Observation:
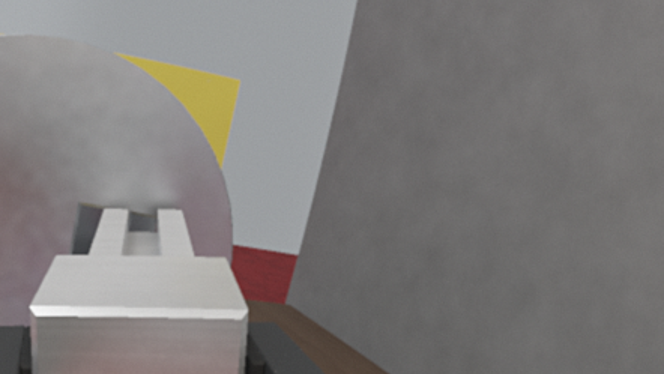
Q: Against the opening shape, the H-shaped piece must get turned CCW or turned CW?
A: CW
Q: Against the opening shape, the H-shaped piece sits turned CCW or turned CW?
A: CCW
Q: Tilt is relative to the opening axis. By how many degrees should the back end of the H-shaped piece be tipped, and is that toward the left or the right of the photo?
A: 6°, toward the right.
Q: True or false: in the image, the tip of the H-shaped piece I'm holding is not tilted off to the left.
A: True
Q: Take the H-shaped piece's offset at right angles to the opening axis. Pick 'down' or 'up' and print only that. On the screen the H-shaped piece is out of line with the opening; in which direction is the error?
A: up
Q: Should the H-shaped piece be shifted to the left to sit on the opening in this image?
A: Yes
